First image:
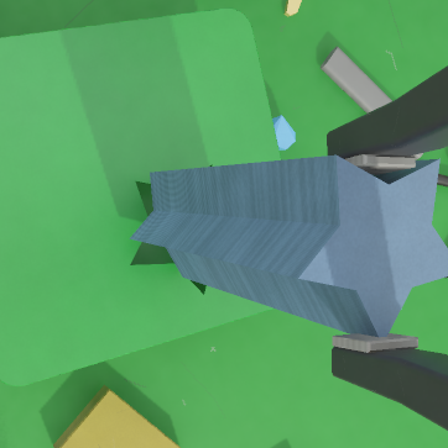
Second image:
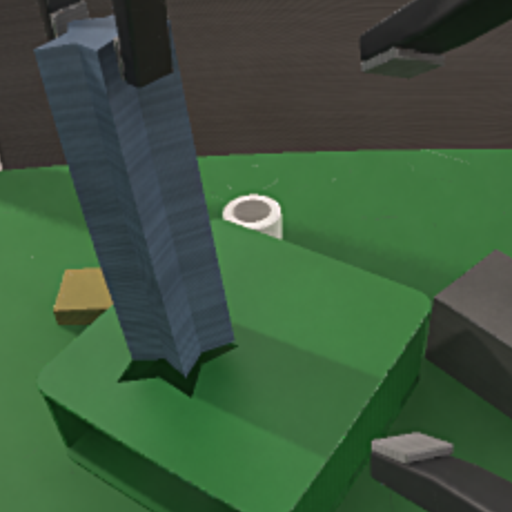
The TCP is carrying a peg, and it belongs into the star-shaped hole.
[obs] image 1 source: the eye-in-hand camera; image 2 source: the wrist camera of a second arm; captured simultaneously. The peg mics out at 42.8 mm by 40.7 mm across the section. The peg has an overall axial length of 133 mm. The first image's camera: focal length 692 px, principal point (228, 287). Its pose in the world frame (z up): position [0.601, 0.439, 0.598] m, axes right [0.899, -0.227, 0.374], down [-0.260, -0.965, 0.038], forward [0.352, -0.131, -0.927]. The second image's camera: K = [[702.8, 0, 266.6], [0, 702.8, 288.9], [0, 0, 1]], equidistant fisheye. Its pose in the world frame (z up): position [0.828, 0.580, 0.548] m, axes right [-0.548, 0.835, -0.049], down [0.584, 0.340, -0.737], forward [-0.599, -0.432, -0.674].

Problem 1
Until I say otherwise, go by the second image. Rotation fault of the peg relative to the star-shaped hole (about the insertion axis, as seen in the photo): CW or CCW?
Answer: CW
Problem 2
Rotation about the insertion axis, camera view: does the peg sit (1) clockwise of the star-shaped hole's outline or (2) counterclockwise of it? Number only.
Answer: 1
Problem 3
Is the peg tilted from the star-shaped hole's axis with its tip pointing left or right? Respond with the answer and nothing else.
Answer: right
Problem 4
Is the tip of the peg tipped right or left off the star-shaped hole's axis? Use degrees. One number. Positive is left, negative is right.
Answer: -3
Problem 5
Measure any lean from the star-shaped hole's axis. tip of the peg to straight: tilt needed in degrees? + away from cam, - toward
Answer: +4°
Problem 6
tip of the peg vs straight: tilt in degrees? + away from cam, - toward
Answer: -4°
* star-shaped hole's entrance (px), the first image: (187, 227)
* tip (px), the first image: (182, 220)
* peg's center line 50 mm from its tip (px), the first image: (233, 225)
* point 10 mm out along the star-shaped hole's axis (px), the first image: (196, 226)
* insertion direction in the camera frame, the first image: [-0.37, -0.04, 0.93]
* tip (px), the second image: (182, 338)
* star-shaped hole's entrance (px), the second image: (172, 350)
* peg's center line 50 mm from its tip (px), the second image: (155, 240)
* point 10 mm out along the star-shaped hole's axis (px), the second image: (169, 333)
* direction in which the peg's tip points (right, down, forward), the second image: [0.12, 0.77, 0.63]
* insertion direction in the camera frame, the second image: [0.05, 0.74, 0.67]
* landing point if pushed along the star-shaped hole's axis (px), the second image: (184, 348)
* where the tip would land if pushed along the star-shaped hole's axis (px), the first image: (178, 220)
